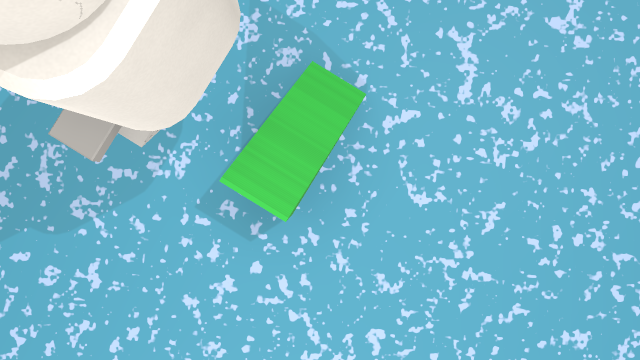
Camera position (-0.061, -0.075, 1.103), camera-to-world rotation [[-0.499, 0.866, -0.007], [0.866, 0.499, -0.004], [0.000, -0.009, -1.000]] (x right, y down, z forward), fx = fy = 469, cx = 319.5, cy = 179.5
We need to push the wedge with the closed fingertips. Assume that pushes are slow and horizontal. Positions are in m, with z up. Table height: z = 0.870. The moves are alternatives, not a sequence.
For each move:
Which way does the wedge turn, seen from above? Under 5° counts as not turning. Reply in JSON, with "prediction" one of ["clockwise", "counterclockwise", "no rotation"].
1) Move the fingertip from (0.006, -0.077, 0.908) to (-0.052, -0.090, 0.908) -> {"prediction": "no rotation"}
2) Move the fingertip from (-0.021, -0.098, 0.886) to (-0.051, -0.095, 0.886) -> {"prediction": "no rotation"}
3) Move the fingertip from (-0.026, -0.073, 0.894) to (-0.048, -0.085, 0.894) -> {"prediction": "no rotation"}
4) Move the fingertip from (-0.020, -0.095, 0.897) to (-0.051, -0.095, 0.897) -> {"prediction": "no rotation"}
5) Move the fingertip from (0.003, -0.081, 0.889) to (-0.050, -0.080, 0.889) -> {"prediction": "counterclockwise"}
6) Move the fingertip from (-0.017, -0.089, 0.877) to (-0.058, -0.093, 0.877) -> {"prediction": "no rotation"}
